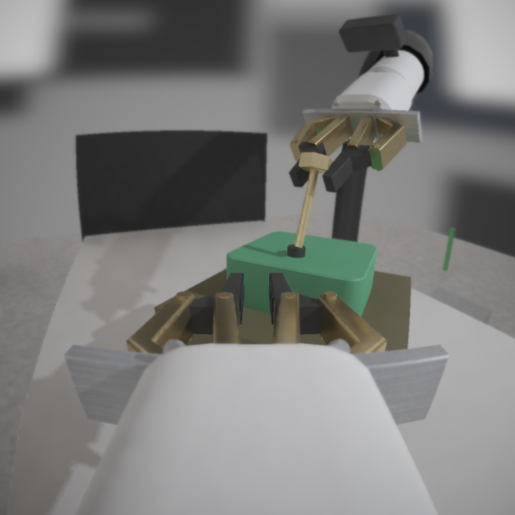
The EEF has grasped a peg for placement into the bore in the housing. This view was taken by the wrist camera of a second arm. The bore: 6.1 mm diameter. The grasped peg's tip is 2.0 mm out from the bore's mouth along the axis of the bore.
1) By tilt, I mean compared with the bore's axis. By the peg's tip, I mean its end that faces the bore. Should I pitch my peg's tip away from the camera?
Yes.
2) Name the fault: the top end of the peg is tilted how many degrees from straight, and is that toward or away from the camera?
11 degrees away from the camera
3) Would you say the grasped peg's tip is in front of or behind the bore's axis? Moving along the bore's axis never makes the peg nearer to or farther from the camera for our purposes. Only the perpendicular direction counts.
in front
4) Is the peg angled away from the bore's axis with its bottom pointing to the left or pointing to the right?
left
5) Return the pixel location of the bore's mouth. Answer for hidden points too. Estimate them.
(296, 246)
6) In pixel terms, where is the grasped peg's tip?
(298, 246)
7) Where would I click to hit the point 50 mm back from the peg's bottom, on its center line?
(315, 164)
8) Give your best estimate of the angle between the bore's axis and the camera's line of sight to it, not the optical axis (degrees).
74°
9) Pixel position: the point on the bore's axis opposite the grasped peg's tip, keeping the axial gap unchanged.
(296, 243)
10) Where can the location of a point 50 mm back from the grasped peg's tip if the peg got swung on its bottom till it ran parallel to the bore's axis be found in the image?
(302, 160)
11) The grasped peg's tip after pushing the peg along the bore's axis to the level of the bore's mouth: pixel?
(297, 249)
